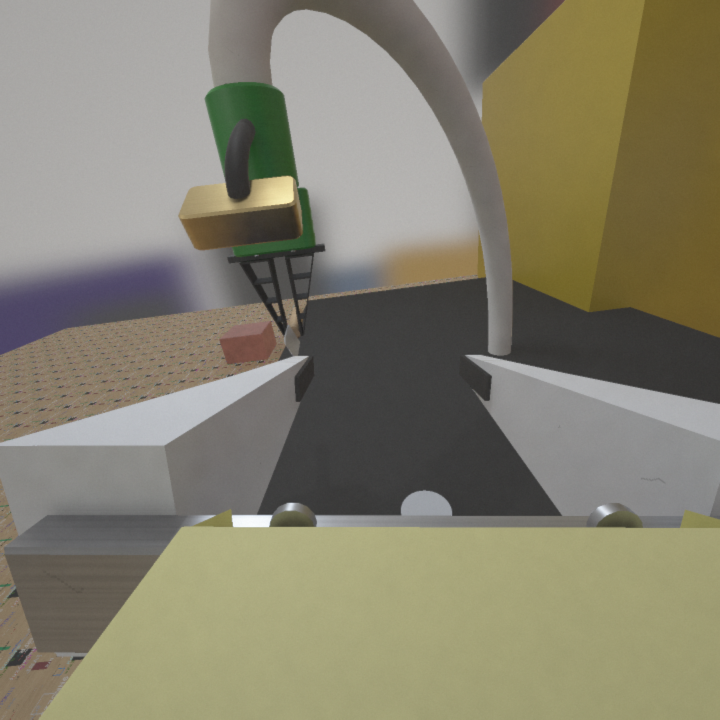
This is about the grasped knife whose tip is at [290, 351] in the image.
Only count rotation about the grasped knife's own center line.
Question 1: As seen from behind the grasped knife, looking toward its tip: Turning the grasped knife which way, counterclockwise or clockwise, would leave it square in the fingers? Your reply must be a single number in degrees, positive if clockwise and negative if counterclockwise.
-20

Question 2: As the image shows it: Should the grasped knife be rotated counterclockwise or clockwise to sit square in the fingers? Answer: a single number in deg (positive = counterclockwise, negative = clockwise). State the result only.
-20

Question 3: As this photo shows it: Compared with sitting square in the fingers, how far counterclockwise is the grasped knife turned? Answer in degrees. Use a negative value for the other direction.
20
